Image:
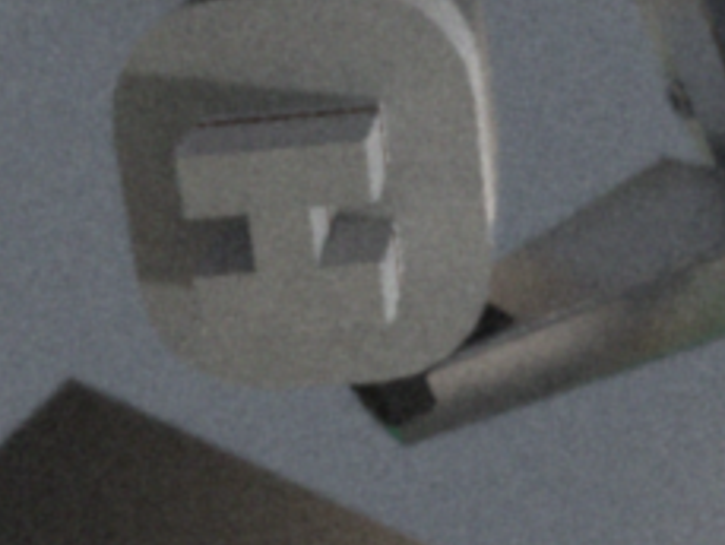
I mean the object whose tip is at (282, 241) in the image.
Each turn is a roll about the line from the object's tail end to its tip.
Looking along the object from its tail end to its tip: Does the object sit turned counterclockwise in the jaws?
yes
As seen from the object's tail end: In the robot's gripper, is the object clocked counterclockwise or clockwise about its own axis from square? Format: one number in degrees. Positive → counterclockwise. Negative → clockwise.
17
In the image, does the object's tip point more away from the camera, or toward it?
toward
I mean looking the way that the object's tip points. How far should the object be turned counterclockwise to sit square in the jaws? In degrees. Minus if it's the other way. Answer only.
-17
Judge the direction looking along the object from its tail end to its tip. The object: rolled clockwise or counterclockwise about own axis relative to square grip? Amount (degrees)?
17° counterclockwise
